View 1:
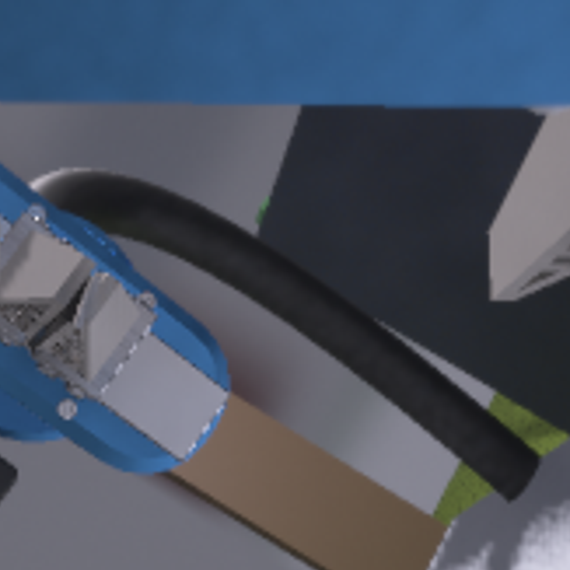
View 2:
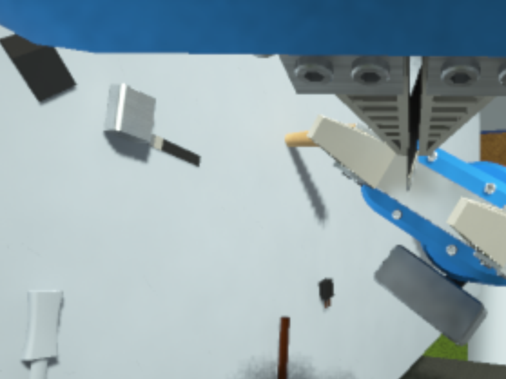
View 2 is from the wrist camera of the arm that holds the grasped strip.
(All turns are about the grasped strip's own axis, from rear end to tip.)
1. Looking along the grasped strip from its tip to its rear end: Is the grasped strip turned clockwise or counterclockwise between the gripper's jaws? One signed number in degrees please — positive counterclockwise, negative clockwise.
15

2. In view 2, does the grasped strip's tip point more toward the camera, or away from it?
Away

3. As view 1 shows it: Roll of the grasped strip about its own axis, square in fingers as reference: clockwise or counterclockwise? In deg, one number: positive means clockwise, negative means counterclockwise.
-15
